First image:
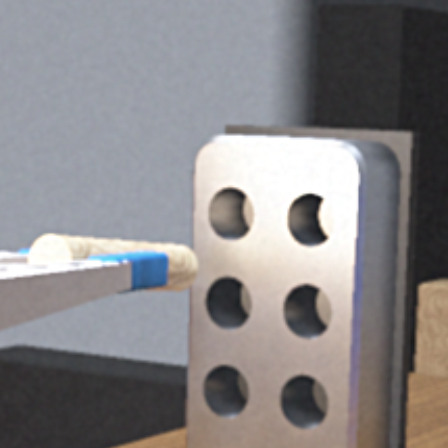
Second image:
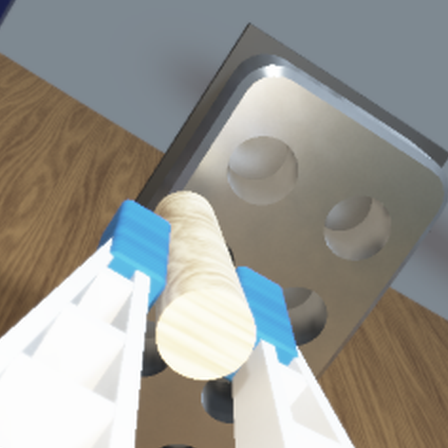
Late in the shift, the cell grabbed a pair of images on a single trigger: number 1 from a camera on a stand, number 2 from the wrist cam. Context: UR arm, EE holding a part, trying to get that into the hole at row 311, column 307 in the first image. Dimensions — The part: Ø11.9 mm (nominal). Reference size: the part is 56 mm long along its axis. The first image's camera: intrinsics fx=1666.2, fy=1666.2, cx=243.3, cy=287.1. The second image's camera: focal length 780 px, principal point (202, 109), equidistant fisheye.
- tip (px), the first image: (178, 268)
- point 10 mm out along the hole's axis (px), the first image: (288, 315)
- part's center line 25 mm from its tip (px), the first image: (125, 265)
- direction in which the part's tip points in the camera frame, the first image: [0.50, 0.02, 0.87]
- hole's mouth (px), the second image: (294, 317)
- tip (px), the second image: (183, 221)
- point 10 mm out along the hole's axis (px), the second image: (299, 338)
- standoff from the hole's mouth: 10.3 mm
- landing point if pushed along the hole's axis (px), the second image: (184, 205)
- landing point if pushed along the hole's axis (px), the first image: (199, 265)
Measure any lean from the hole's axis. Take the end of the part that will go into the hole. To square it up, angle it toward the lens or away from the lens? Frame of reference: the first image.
Toward the lens
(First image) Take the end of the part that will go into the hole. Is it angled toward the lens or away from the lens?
Away from the lens
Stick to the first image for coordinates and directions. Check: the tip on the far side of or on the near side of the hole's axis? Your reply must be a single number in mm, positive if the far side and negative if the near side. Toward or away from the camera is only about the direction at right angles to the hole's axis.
30.2
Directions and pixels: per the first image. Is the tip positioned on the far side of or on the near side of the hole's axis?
far side
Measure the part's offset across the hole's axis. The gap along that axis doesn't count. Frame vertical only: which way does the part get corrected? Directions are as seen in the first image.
Toward the bottom
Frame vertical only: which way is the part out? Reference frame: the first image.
Toward the top
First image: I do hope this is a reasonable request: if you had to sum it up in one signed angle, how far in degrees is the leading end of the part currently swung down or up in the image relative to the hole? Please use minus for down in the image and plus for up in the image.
-6°
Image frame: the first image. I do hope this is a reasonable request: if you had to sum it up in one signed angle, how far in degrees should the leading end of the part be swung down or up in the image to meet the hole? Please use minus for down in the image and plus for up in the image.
+6°
